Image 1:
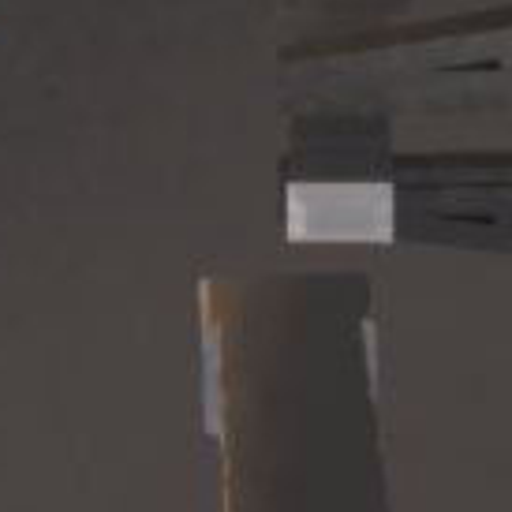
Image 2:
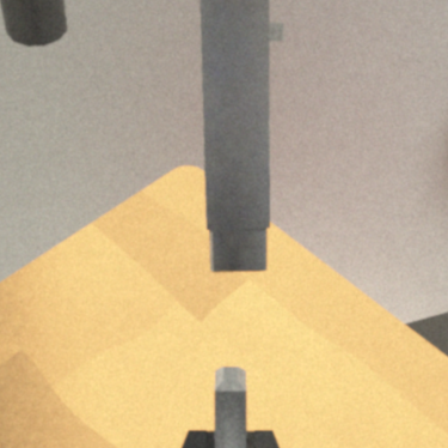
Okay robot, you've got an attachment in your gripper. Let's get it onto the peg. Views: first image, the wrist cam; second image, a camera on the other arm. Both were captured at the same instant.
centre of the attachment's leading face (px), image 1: [285, 326]
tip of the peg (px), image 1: [339, 220]
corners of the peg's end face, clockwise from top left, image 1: [303, 205], [376, 206], [375, 235], [303, 234]
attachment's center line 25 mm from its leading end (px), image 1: [301, 493]
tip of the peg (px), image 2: [230, 373]
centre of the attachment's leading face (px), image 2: [237, 259]
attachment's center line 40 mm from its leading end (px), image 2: [234, 52]
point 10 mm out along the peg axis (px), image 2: [230, 326]
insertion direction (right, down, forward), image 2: [0.00, 0.96, 0.27]
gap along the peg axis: 22.4 mm
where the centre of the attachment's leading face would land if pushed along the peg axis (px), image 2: [237, 363]
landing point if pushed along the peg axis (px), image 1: [290, 206]

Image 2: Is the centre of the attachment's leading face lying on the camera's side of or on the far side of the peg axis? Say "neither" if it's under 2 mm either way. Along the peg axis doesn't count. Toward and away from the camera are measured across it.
far side

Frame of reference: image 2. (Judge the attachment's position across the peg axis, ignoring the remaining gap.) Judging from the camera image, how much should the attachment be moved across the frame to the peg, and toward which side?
1.4 mm toward the left

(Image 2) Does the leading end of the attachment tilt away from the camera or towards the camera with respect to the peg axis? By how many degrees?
away, 4°

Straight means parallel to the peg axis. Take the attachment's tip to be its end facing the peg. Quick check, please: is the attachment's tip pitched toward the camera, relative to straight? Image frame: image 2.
No

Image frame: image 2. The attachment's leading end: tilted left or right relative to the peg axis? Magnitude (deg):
right, 1°
